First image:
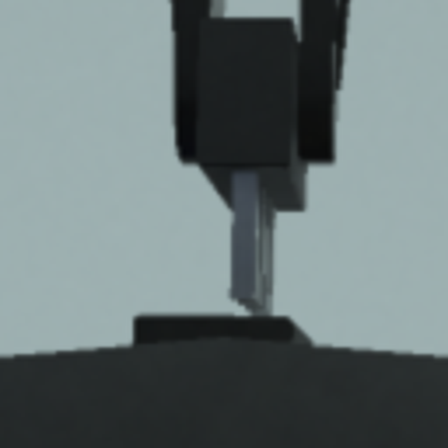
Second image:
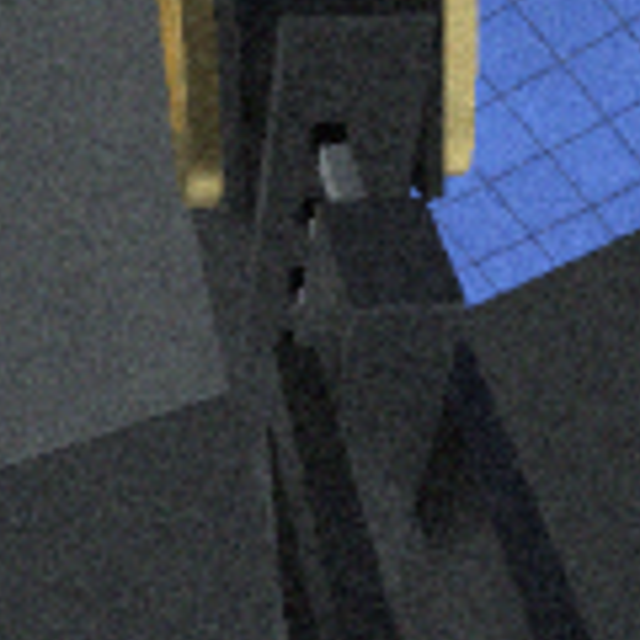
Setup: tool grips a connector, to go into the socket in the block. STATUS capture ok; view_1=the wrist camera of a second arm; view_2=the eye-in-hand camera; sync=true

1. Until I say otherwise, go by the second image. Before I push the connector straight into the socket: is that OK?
Yes. It's lined up and straight, so slide it straight in.
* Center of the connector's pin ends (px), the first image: [253, 308]
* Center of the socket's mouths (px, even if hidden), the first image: [251, 328]
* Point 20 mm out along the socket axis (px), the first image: [255, 140]
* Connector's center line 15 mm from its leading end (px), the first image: [256, 168]
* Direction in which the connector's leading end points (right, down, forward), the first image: [-0.03, 1.00, -0.02]
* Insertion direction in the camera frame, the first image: [-0.02, 1.00, -0.01]
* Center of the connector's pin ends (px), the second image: [316, 264]
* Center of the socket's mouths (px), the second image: [313, 248]
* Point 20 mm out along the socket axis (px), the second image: [356, 389]
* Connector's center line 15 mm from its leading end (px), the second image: [347, 370]
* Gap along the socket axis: 2.1 mm
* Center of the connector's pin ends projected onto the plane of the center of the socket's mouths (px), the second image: [312, 250]
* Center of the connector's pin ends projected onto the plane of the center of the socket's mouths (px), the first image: [252, 328]
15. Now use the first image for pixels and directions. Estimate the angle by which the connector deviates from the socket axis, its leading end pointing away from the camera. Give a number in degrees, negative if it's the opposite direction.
0
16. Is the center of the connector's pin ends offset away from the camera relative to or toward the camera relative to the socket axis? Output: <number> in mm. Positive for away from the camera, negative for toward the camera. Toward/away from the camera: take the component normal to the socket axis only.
0.2
